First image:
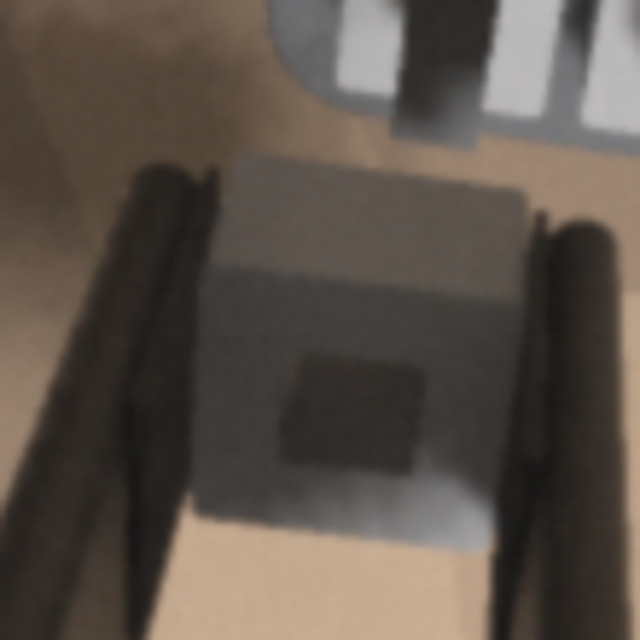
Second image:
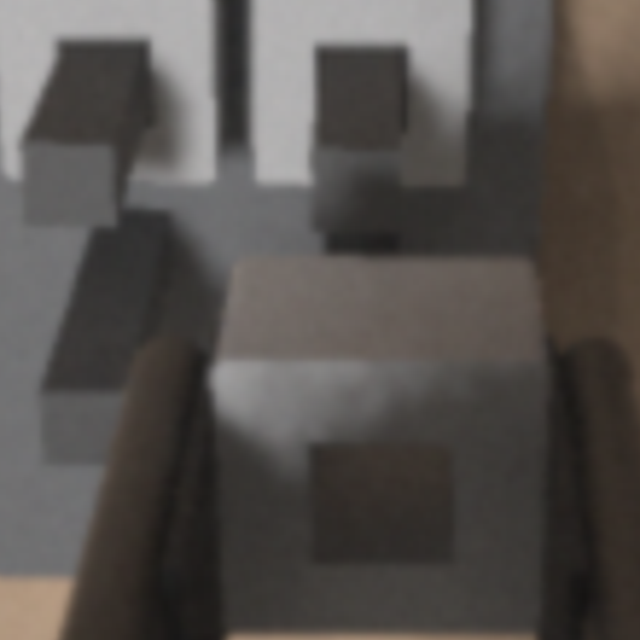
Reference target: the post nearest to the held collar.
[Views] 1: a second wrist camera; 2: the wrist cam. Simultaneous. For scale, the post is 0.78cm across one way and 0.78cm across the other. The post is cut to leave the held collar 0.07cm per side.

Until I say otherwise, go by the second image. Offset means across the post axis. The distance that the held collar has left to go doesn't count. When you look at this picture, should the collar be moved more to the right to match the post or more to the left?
left
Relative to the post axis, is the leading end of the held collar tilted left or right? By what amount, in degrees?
0°
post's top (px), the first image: (438, 104)
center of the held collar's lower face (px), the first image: (370, 294)
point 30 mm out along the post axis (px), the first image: (414, 271)
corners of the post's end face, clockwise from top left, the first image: (398, 55), (489, 69), (476, 152), (388, 138)
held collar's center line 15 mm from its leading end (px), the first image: (351, 413)
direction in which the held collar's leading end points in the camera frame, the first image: [0.01, -0.59, 0.81]
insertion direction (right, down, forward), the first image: [0.01, -0.56, 0.83]
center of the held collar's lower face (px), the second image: (385, 388)
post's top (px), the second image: (355, 191)
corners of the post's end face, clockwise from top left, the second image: (309, 149), (401, 151), (400, 233), (310, 231)
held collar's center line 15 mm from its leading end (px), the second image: (382, 502)
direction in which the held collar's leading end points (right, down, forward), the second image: [-0.03, -0.43, 0.90]
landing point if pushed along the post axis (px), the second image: (388, 187)
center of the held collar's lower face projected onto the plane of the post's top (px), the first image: (404, 104)
